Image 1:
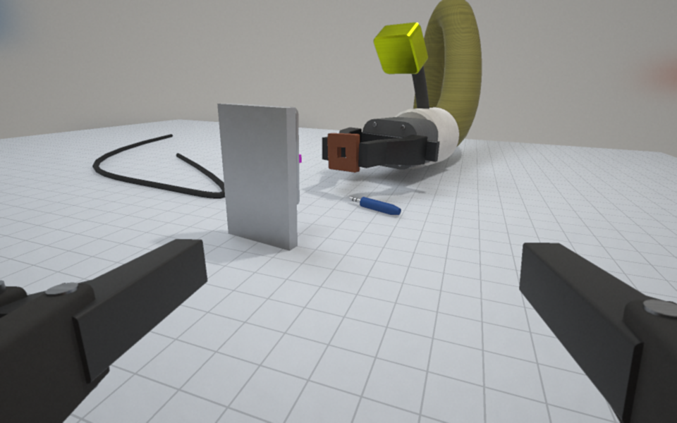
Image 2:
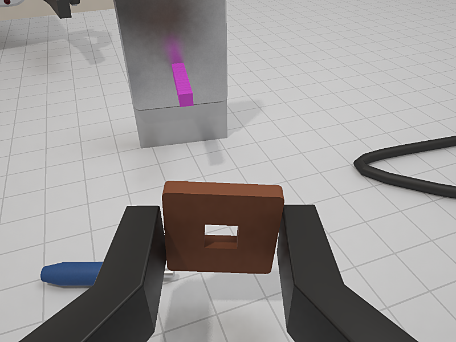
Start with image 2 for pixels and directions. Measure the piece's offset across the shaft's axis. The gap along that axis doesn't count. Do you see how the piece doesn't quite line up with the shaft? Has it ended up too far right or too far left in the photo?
It's ended up too far right.
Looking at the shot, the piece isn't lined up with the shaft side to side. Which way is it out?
Right
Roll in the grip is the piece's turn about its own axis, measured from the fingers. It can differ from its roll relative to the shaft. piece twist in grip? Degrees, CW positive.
+4°
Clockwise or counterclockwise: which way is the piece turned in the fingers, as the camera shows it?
clockwise
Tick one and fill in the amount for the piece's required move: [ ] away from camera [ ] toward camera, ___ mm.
Toward camera, 7.1 mm
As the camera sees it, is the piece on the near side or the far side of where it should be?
the far side
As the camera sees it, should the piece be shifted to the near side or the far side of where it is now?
the near side
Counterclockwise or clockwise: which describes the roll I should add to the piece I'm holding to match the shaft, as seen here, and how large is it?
Counterclockwise, 4°.
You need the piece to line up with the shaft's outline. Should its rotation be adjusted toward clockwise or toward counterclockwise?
It should be adjusted toward counterclockwise.
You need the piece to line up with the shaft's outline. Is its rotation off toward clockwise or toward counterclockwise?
It's off toward clockwise.
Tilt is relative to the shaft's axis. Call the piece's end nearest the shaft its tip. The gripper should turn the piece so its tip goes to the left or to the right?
So the tip goes to the left.
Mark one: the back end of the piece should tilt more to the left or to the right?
right
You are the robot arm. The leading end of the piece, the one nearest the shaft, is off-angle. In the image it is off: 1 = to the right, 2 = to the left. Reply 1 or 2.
1
